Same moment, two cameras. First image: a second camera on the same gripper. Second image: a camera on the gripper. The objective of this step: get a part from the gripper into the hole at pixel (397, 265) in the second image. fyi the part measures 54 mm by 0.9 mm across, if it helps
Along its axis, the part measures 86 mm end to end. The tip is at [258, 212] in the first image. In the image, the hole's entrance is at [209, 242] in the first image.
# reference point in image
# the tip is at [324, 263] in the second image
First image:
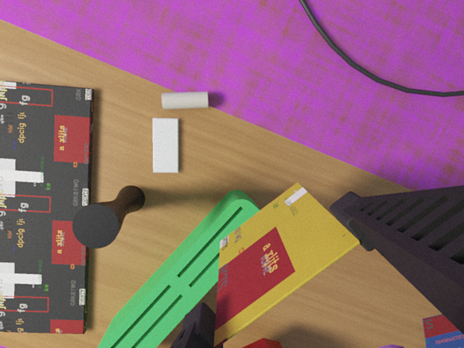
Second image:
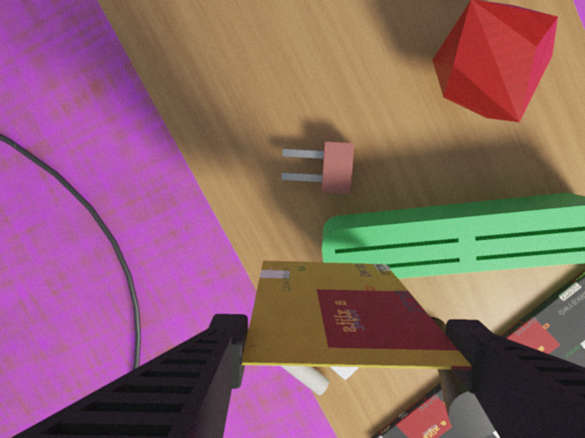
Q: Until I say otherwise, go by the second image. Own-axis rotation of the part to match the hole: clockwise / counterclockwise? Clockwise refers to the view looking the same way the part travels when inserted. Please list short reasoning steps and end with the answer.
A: Across its tip, its midline runs from [266, 261] to [382, 264]
Matched to the hole, that would run from [266, 269] to [382, 256]
So it's rolled about 8° clockwise
Answer: counterclockwise
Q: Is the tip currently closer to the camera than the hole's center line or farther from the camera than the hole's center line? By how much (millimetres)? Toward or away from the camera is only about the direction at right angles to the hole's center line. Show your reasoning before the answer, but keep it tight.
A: The second image: tip at [324, 263], hole at [397, 265]
The first image: tip at [258, 212], hole at [209, 242]
Let g be the gap along the axis, d the offset away from the second image's camera, and s the offset to the right in the second image
s ≈ -30.8 mm
In the second image it looks -15.3 mm out along the axis: 0.33 g + 0.92 d + 0.22 s = -15.3
In the first image it looks -15.1 mm out along the axis: 0.31 g - 0.53 d + 0.79 s = -15.1
Solving: g = 8.6 mm, d = -12.4 mm
Answer: closer, 12.4 mm
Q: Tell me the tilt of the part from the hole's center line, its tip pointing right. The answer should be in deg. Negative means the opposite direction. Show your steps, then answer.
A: Tip at [324, 263]
50 mm back along its center line: [338, 306]
If it were straight, that would be at [323, 308]
The difference has a component of 14.5 px right
At about 3.11 px/mm, that's 14.5 / 3.11 = 4.7 mm
Its tail end leans asin(4.7 / 50) = 5° that way, so its tip points left
Answer: -5
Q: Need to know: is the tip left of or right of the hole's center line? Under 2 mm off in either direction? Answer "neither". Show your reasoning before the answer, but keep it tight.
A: Tip at [324, 263], hole at [397, 265]
Gap along the axis ≈ 9.2 mm
Pushed straight in, it lands at [324, 257]
Its miss has a component of 67.7 px left
Scale that way ≈ 2.2 px/mm
Offset = 67.7 / 2.2 = 30.8 mm
Answer: left
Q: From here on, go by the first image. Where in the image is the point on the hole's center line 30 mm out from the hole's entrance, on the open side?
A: [210, 261]
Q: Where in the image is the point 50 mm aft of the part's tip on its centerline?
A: [269, 248]
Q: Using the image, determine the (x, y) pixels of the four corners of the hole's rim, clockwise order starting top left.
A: [240, 206], [242, 208], [179, 277], [176, 275]
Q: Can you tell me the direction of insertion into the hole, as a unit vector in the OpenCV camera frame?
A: [-0.08, -0.10, 0.99]
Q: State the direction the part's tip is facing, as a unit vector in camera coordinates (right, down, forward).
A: [-0.01, -0.17, 0.98]
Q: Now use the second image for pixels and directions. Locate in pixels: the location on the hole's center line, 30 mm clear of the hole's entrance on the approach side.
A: [410, 288]
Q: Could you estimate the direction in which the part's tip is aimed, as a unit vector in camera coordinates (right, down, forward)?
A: [-0.01, -0.17, 0.98]
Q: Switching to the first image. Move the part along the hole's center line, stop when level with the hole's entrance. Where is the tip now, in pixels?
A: [256, 208]
